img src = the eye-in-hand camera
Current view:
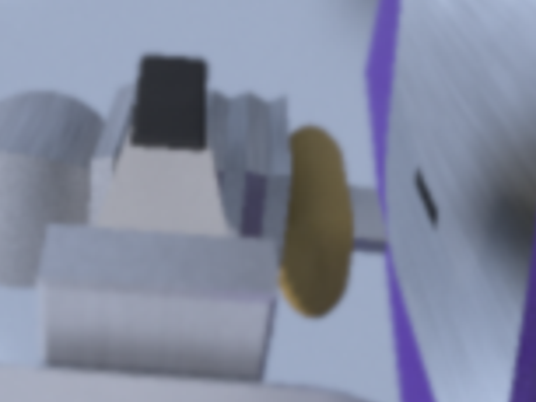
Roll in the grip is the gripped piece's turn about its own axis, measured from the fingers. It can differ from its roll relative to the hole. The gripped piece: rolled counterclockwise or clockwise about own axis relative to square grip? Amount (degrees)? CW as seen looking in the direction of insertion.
14° counterclockwise
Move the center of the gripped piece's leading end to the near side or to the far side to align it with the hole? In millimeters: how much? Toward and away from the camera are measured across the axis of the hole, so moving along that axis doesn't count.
Can't tell exactly from this view: somewhere between 8 mm to the near side and 3 mm to the far side. I'd look again from closer, or from another side.
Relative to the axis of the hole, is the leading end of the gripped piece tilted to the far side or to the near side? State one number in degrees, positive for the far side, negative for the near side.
-1
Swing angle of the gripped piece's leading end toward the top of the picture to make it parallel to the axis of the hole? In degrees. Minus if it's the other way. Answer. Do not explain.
3
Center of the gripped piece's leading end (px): x=381, y=219
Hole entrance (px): x=425, y=196
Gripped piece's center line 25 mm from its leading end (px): x=220, y=203
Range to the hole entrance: 16.0 cm
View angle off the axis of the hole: 78°
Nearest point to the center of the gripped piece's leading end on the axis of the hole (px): x=380, y=194
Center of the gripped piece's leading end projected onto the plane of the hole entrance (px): x=426, y=222
